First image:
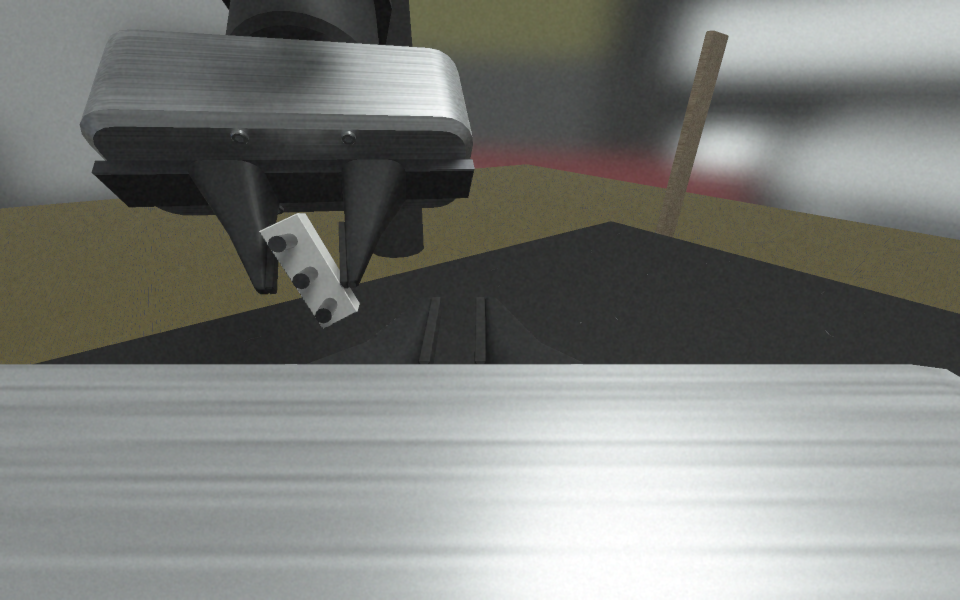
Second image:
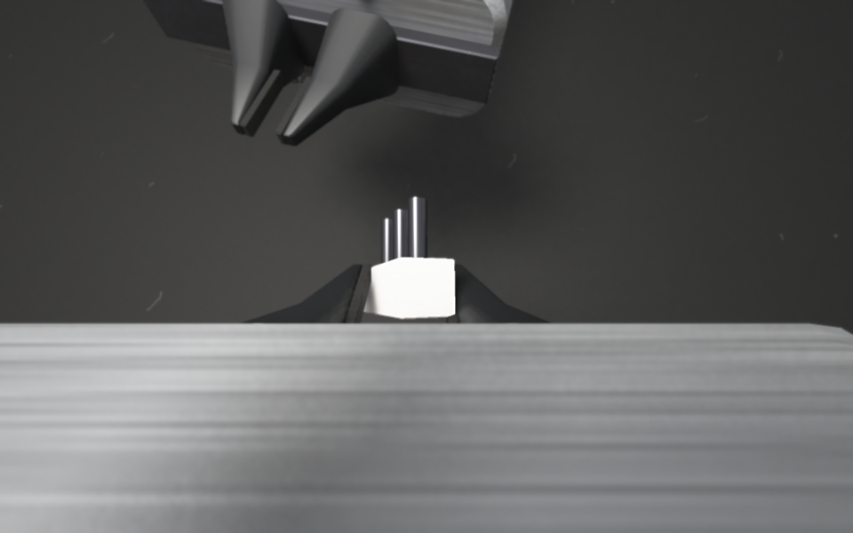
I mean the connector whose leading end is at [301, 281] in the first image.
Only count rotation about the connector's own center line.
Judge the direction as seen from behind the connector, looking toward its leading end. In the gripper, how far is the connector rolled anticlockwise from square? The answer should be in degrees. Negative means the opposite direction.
-23

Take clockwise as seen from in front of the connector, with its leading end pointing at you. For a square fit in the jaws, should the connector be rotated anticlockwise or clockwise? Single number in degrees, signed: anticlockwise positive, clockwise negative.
-23

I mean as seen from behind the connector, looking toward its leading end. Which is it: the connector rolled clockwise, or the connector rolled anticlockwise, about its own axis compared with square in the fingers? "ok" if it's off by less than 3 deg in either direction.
Clockwise
